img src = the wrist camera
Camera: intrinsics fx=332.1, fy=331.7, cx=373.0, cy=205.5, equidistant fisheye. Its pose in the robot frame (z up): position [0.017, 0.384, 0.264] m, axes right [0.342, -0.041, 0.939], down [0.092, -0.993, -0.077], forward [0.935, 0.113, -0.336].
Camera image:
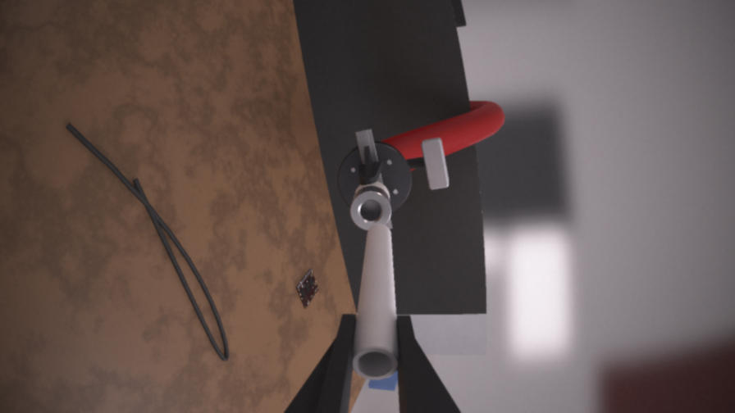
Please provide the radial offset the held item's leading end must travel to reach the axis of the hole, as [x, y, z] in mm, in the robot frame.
[-4.8, 7.7, -4.9]
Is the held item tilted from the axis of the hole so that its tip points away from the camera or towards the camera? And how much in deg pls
0°
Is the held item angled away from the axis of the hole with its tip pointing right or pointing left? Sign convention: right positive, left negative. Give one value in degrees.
0
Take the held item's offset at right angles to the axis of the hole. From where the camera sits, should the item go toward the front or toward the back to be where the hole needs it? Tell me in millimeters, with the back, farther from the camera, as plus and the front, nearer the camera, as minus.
-8 mm
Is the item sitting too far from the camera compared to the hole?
Yes
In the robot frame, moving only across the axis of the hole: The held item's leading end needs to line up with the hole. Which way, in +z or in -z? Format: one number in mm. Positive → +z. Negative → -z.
-5
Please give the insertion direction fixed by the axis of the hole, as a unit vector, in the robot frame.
[0.89, 0.37, -0.28]
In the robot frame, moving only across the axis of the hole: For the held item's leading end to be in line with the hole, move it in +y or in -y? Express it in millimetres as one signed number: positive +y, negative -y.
+8
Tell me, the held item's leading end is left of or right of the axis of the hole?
Right
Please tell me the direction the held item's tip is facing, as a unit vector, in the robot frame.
[0.89, 0.37, -0.28]
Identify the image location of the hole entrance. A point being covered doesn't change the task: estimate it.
(370, 211)
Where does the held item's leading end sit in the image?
(379, 234)
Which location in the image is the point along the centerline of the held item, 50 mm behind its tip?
(378, 266)
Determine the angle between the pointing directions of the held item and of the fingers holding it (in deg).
4°
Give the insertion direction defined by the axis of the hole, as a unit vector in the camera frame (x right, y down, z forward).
[0.02, -0.26, 0.96]
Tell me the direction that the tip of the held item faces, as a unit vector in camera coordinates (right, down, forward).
[0.03, -0.26, 0.96]
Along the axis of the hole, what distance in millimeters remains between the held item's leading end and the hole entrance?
Hard to tell at this size: probably 14 to 40 mm. A closer look would settle it.
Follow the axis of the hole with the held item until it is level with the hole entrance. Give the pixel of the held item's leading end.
(379, 221)
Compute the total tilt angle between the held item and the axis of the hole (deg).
0°
